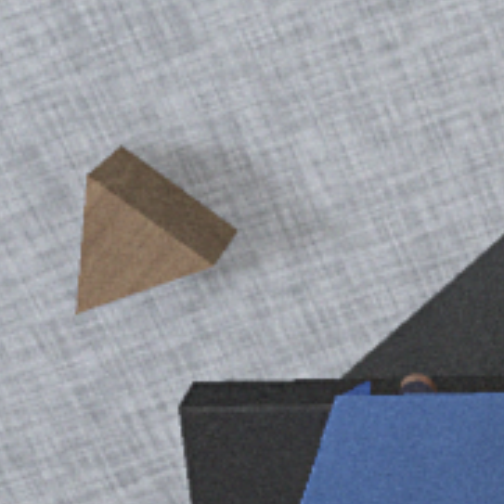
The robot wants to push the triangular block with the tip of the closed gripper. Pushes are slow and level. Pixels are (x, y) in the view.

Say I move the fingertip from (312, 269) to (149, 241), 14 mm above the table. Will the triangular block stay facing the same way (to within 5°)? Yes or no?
Yes
